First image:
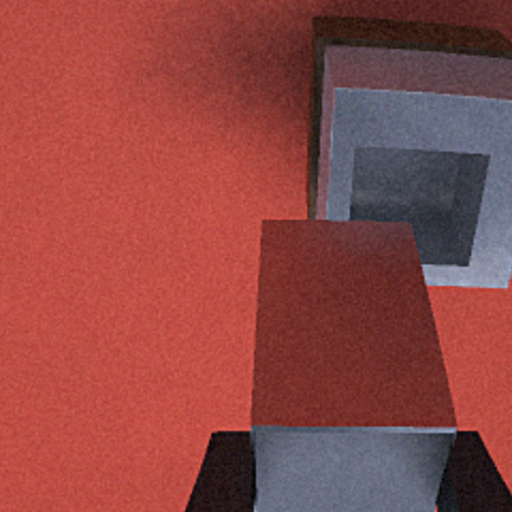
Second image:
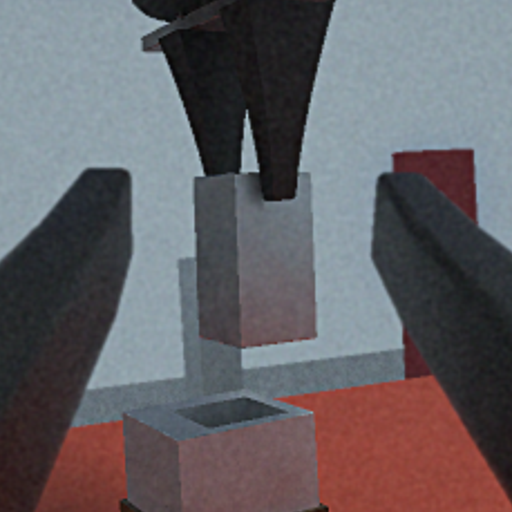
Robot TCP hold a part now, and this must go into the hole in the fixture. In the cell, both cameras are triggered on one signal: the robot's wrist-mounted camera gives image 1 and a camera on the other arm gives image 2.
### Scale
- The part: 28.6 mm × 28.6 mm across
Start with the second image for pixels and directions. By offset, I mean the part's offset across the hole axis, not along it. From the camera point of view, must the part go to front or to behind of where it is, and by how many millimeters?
To behind, 18 mm
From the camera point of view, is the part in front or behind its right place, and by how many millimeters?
In front, 18 mm
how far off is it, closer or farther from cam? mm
closer, 18 mm
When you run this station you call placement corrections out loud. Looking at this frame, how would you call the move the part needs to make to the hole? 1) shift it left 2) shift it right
1
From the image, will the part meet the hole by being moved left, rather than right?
Yes
